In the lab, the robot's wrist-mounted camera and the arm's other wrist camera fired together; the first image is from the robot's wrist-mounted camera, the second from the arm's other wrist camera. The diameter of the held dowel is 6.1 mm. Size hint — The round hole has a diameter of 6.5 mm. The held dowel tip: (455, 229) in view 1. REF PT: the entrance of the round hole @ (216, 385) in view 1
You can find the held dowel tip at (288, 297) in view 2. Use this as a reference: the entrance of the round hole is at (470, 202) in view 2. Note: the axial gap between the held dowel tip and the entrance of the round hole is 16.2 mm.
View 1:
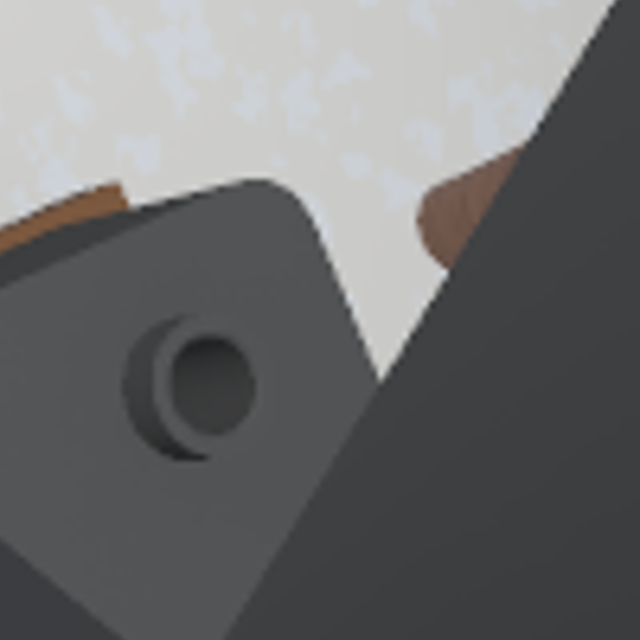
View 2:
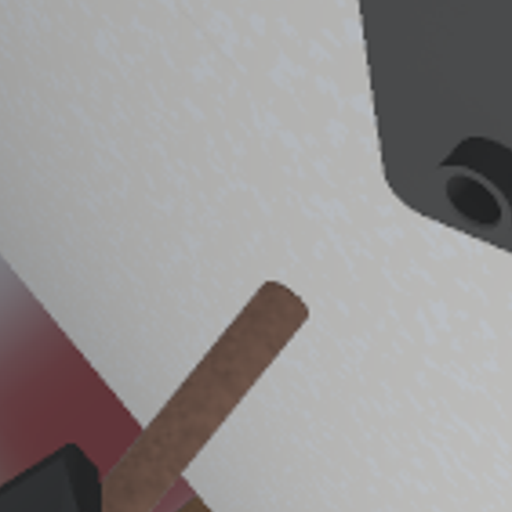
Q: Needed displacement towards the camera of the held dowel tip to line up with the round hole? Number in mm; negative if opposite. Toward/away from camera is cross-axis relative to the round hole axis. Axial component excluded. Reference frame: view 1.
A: 10.2
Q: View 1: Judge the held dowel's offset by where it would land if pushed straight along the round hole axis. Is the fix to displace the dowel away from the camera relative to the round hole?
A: No
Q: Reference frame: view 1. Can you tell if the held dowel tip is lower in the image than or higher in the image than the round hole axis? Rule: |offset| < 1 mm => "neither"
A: Higher
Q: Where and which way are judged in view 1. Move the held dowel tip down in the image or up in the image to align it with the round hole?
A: Down
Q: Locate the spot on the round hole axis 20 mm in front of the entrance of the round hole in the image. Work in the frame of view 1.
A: (377, 361)
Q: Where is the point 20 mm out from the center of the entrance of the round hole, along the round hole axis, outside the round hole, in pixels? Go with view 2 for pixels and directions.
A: (348, 341)
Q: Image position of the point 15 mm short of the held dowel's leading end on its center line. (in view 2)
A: (201, 404)
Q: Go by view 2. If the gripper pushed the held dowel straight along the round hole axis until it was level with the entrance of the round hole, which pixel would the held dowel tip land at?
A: (381, 193)
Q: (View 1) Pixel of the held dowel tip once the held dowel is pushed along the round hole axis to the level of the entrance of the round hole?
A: (322, 256)
